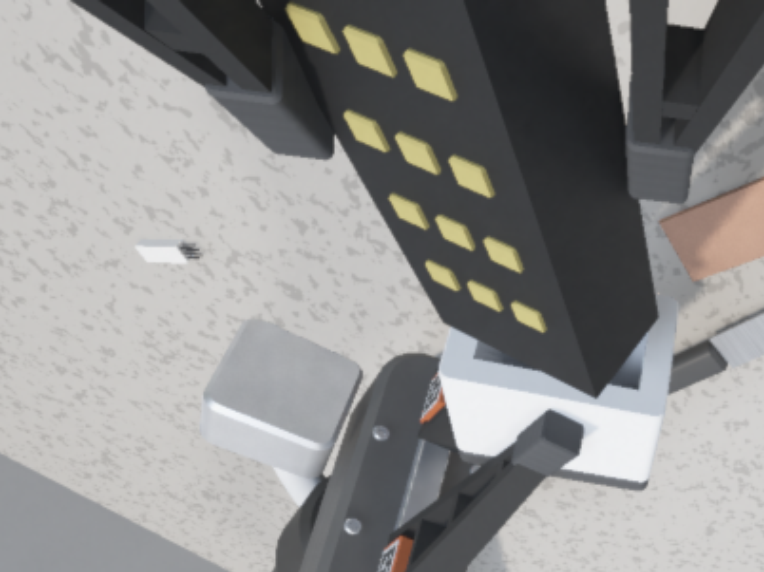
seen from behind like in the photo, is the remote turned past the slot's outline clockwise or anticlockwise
clockwise

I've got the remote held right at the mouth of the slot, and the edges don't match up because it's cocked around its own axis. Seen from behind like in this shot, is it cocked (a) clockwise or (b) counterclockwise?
a

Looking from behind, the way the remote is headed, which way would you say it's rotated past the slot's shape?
Clockwise.

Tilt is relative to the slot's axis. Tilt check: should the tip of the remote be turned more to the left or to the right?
left

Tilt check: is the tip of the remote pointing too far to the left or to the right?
right

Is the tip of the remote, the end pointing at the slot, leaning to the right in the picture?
Yes

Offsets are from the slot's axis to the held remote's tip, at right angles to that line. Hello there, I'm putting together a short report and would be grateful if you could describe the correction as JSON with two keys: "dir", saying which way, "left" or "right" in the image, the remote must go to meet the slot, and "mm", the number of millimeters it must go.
{"dir": "right", "mm": 2.6}

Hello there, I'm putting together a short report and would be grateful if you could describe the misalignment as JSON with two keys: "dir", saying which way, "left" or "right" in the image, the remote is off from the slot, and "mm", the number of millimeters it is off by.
{"dir": "left", "mm": 2.6}

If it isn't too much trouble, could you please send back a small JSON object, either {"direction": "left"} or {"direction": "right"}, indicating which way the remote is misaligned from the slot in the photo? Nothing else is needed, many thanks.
{"direction": "left"}

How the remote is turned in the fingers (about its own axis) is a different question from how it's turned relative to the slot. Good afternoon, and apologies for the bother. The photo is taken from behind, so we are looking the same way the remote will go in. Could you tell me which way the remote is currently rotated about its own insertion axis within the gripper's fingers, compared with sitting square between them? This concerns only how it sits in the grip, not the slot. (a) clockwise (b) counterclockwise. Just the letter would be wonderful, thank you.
a

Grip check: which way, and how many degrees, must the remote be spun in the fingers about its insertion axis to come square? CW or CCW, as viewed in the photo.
CCW 29°

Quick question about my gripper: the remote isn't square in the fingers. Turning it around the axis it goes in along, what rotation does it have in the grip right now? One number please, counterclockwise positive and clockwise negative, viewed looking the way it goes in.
-29°

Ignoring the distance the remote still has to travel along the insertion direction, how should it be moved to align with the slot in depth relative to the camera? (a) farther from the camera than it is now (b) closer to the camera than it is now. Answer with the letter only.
a

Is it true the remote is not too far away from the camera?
Yes

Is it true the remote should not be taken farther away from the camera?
No

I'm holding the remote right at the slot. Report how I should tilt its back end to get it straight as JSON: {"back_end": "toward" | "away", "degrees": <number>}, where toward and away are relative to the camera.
{"back_end": "toward", "degrees": 2}

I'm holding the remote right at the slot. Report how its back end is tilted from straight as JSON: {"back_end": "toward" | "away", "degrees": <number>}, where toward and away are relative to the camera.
{"back_end": "away", "degrees": 2}
